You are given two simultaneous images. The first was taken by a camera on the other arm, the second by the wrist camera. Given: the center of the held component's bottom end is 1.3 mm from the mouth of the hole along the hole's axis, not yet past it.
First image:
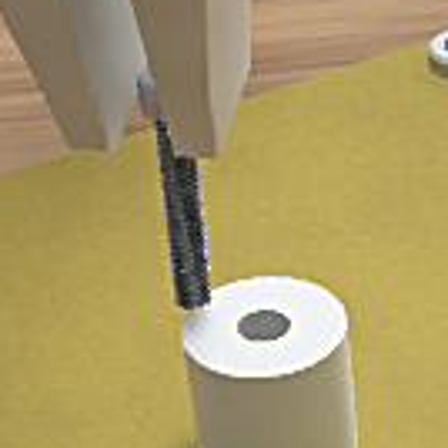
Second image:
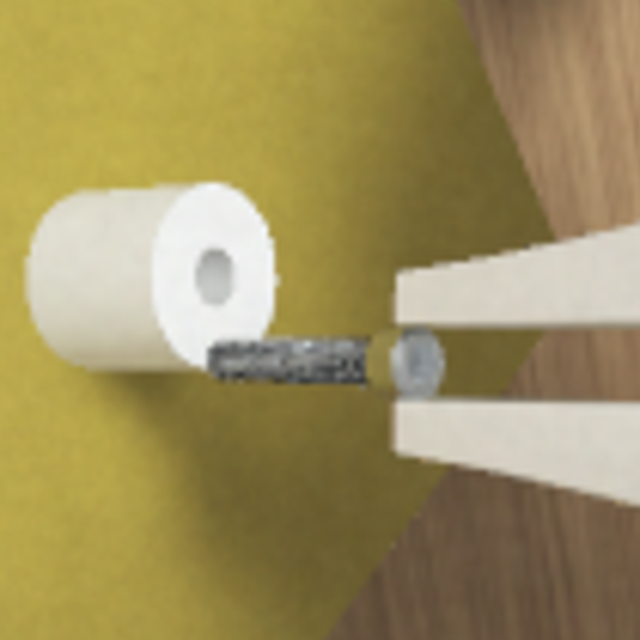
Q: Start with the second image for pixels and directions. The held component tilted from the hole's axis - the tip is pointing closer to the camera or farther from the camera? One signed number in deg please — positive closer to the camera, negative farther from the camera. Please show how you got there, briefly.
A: If it were straight, the held component would be seen about 48° from end-on
It's seen about 42° from end-on
Its tail end leans 48 - 42 = 6° closer to the camera, so its tip points farther from the camera
So: -6

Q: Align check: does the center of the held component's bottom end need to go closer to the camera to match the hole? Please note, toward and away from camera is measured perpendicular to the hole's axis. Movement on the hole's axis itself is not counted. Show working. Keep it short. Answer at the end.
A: The second image: tip at (221, 358), hole at (215, 276)
The first image: tip at (193, 301), hole at (263, 326)
Let g be the gap along the axis, d the offset away from the second image's camera, and s the offset downward in the second image
s ≈ 5.6 mm
In the second image it looks 0.3 mm out along the axis: 0.74 g + 0.67 d - 0.02 s = 0.3
In the first image it looks 2.4 mm out along the axis: 0.81 g - 0.56 d + 0.16 s = 2.4
Solving: g = 1.3 mm, d = -0.8 mm
So: No

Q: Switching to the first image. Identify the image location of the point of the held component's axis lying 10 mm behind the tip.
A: (180, 183)

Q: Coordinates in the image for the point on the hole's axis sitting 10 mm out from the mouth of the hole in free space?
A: (250, 215)

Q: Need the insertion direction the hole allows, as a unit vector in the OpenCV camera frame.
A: [0.03, 0.71, 0.70]

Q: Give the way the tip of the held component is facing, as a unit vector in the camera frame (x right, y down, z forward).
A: [0.02, 0.78, 0.62]

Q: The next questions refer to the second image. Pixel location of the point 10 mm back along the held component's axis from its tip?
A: (324, 361)

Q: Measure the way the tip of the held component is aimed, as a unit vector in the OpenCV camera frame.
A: [-0.67, 0.01, 0.74]

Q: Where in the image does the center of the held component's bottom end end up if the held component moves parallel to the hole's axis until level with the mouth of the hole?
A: (207, 358)

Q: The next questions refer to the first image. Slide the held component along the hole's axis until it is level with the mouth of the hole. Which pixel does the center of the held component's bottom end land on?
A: (195, 315)
